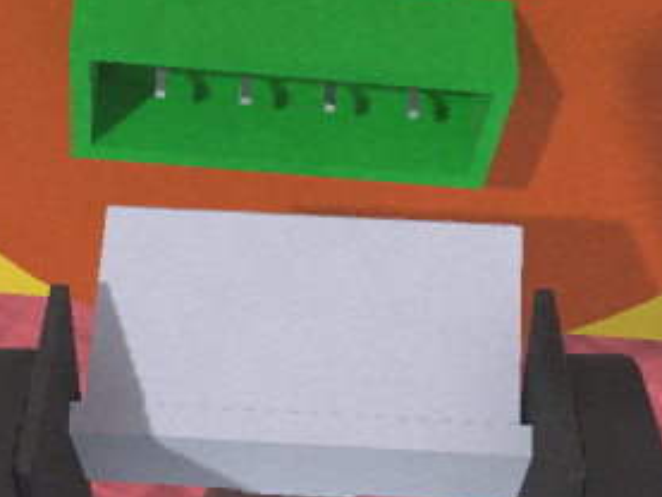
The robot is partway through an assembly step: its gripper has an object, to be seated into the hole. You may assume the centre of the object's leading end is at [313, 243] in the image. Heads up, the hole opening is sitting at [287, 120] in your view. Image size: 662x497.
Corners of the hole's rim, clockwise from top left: [90, 60], [494, 93], [467, 176], [90, 146]
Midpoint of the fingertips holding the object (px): [300, 415]
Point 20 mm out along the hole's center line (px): [281, 363]
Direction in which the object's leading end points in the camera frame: [0.07, -0.93, 0.36]
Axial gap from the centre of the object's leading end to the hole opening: 10 mm
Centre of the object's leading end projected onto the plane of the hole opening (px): [315, 128]
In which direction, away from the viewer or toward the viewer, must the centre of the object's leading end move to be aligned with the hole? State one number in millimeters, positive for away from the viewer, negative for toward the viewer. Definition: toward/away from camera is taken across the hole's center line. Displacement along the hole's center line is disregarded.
-1
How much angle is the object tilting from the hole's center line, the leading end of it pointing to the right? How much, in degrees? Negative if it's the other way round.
3
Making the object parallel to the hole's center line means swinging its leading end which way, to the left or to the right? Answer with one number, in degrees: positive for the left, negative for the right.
3
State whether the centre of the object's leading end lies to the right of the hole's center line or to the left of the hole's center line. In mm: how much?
Right, 2 mm
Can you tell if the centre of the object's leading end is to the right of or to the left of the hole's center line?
Right
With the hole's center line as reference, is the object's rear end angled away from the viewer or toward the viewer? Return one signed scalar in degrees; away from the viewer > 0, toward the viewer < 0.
8
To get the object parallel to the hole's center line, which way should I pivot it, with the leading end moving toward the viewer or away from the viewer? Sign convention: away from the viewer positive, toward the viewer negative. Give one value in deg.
8
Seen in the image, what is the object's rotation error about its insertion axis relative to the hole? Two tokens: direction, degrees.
anticlockwise 7
